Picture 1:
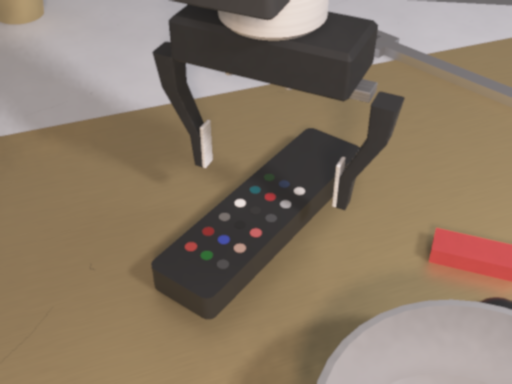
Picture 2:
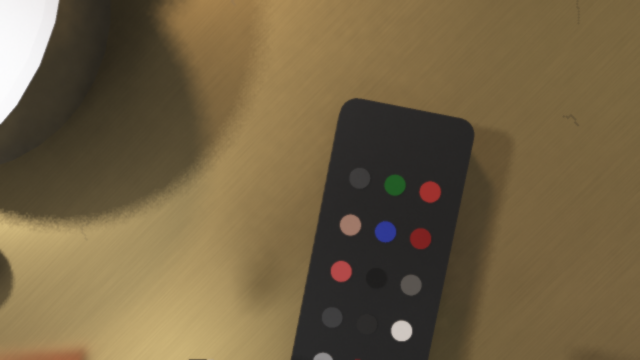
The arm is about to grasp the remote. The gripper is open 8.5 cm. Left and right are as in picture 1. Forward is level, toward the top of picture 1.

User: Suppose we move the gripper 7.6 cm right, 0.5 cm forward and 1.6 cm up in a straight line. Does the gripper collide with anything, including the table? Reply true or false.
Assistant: false
